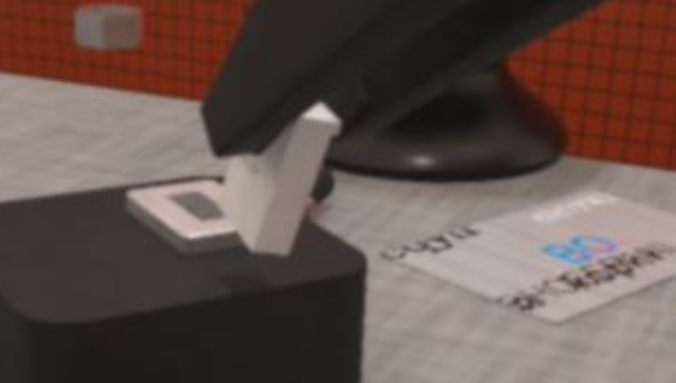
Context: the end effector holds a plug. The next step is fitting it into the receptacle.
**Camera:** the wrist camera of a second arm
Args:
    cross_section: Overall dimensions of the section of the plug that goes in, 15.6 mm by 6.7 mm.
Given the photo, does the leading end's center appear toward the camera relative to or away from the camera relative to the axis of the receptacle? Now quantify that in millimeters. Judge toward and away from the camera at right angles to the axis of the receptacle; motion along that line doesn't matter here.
25.6 mm toward
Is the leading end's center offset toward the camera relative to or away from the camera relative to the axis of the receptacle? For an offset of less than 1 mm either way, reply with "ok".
toward
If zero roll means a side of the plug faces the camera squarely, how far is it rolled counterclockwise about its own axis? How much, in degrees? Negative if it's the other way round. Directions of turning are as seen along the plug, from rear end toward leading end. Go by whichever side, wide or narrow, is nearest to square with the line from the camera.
+30
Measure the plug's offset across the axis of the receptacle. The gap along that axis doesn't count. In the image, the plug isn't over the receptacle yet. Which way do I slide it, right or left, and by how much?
Left, 8.6 mm
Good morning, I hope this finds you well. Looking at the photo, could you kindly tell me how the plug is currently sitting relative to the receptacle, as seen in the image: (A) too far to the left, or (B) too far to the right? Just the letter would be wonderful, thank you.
B
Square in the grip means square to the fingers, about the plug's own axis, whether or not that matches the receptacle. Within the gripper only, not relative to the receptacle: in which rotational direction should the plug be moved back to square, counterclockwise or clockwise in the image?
Counterclockwise
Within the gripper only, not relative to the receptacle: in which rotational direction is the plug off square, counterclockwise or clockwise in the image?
Clockwise
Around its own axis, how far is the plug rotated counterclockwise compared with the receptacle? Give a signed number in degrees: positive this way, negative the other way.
-4
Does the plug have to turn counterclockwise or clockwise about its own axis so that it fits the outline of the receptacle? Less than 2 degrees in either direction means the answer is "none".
counterclockwise
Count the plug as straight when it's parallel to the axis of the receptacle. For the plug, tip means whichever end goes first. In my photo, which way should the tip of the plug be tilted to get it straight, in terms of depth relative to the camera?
Toward the camera
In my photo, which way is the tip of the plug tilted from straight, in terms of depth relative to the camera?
Away from the camera
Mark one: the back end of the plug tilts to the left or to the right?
right
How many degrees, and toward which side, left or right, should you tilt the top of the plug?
17 degrees, left
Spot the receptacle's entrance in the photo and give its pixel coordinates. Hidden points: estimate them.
[200, 205]
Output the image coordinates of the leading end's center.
[251, 229]
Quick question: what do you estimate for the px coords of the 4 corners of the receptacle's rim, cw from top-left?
[163, 195], [198, 190], [237, 216], [201, 221]
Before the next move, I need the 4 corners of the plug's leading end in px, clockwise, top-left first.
[215, 204], [252, 208], [289, 256], [251, 252]
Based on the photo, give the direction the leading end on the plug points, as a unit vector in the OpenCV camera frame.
[-0.32, 0.83, 0.45]
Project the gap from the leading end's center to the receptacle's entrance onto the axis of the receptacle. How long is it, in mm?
4.6 mm
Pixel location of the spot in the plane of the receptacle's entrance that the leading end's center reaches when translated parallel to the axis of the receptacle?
[251, 257]
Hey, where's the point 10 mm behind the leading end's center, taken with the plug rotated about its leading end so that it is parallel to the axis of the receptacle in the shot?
[252, 168]
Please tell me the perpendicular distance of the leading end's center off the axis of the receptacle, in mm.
27.0
